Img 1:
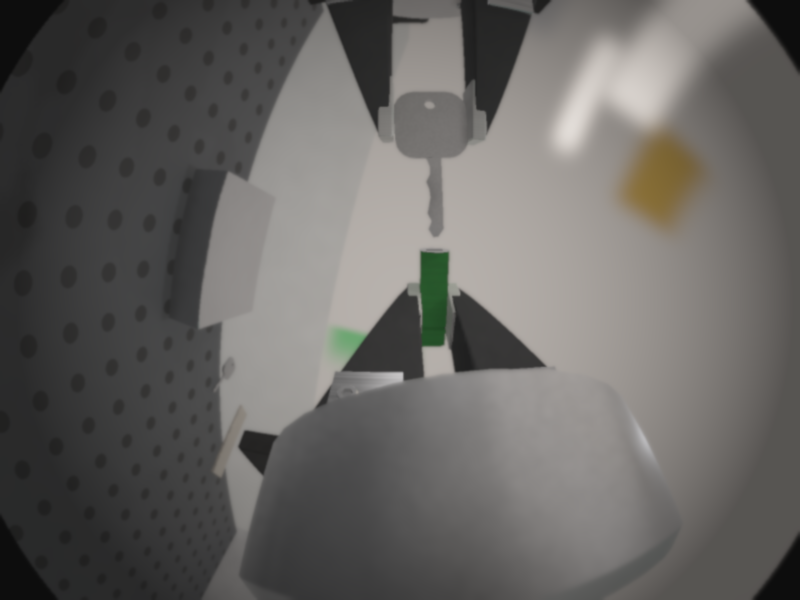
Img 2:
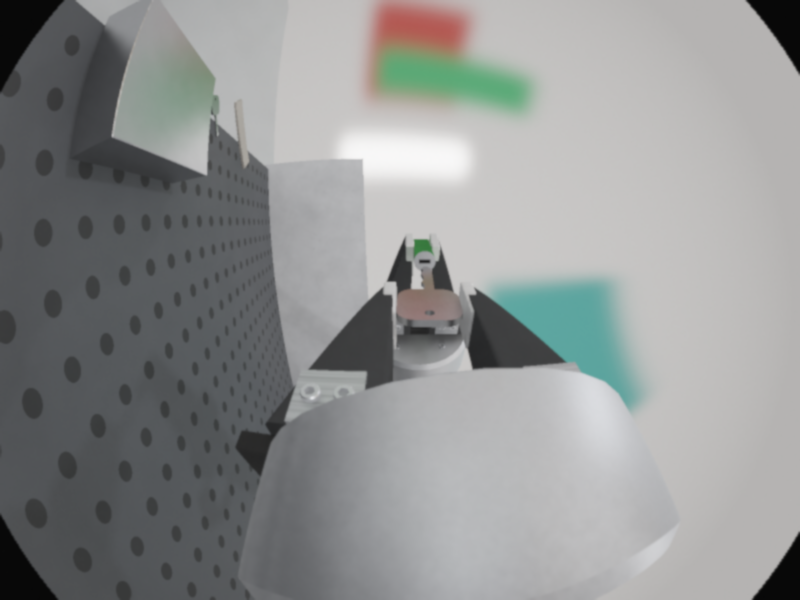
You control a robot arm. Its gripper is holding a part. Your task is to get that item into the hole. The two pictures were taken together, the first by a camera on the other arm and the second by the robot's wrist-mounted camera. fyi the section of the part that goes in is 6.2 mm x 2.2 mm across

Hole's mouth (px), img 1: (434, 250)
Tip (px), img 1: (435, 236)
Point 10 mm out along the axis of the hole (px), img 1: (434, 224)
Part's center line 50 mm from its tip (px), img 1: (429, 108)
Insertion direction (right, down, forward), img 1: [0.00, 0.94, 0.33]
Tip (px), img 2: (425, 268)
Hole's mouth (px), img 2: (424, 261)
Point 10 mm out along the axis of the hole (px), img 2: (426, 267)
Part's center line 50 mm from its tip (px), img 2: (429, 314)
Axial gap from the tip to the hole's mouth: 5.4 mm
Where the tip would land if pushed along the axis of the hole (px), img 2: (424, 265)
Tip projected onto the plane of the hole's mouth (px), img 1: (435, 250)
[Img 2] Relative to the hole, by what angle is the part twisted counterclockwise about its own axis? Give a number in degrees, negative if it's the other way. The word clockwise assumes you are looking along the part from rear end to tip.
0.0
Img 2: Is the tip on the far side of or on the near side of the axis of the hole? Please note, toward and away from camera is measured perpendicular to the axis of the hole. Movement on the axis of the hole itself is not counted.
Far side
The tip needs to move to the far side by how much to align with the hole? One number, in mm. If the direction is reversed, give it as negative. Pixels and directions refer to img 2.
-2.2
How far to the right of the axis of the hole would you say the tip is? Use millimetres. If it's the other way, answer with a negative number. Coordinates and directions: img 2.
-0.5
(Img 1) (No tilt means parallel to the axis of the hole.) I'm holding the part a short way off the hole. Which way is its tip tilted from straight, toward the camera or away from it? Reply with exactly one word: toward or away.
away
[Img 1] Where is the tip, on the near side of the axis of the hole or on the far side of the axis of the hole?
Near side
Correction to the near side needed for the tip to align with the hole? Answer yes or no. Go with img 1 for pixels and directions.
No
